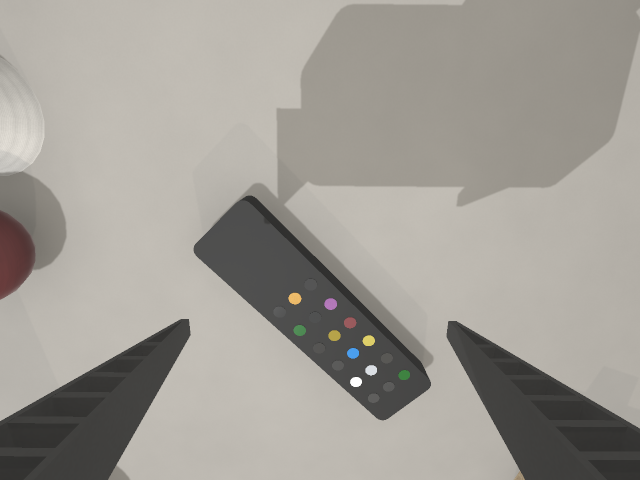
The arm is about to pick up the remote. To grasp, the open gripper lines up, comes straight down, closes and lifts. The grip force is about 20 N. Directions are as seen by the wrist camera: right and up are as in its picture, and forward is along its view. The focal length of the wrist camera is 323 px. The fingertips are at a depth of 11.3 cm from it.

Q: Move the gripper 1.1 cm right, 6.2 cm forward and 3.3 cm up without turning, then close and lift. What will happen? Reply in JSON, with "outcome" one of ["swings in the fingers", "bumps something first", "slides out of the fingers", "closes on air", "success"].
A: {"outcome": "bumps something first"}
